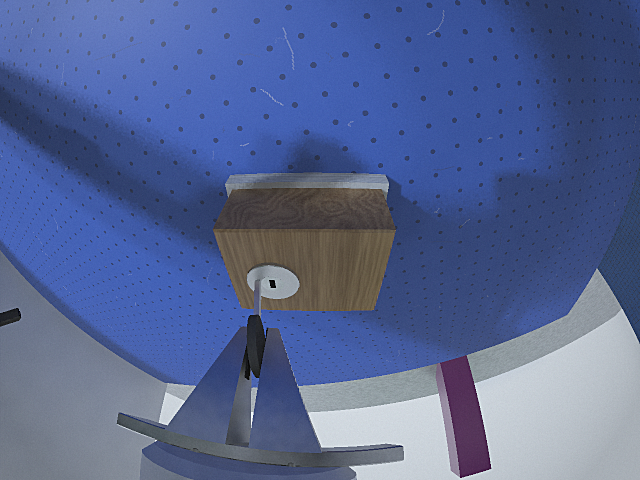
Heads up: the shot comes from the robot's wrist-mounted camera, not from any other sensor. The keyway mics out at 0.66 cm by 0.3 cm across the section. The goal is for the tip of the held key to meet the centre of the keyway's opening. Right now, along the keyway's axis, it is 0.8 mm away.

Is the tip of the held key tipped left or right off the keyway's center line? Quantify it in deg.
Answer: 8° left
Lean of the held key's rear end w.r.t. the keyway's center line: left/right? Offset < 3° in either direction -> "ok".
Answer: Right
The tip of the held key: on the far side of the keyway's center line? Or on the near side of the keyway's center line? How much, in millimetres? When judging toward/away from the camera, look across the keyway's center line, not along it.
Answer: 1.3 mm to the near side
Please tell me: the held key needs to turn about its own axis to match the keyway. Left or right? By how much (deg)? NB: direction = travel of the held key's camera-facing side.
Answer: Can't tell exactly from this view: probably between 8° left and 25° right. I'd look again from closer, or from another side.
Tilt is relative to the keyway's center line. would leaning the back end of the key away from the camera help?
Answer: yes
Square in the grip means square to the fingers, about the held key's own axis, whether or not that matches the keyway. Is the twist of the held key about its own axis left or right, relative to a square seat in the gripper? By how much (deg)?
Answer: Can't tell exactly from this view: somewhere between 12° left and 22° right. I'd look again from closer, or from another side.
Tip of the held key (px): (258, 280)
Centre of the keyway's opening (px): (272, 283)
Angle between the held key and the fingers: 10°
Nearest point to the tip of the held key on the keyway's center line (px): (272, 285)
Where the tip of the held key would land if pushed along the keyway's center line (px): (258, 279)
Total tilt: 8°
